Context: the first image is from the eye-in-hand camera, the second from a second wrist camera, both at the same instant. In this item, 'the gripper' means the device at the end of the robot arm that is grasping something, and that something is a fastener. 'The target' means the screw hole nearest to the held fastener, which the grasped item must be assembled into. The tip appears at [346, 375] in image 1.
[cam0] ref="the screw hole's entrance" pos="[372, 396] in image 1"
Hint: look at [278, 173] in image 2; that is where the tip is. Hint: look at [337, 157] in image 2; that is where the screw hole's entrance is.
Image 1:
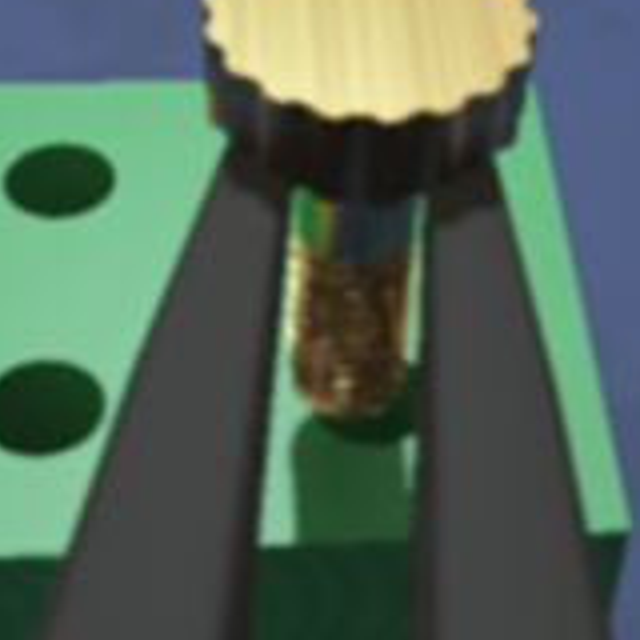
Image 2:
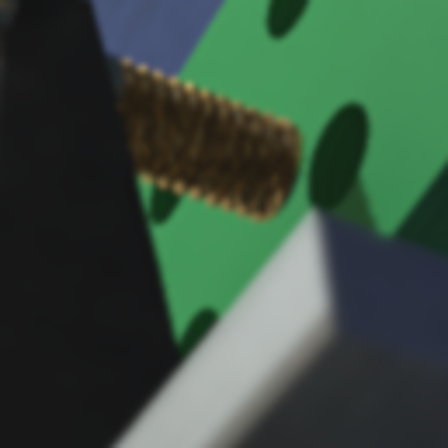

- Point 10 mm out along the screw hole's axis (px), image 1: [378, 318]
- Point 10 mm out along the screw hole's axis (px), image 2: [243, 121]
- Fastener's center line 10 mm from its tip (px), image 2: [182, 138]
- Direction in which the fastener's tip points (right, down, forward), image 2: [0.90, 0.35, 0.26]
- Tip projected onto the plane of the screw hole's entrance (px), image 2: [326, 190]
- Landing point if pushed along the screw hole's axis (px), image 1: [343, 415]
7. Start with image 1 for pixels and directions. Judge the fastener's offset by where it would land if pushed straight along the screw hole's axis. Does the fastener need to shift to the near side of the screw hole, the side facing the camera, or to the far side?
far
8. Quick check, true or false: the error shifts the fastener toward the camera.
True
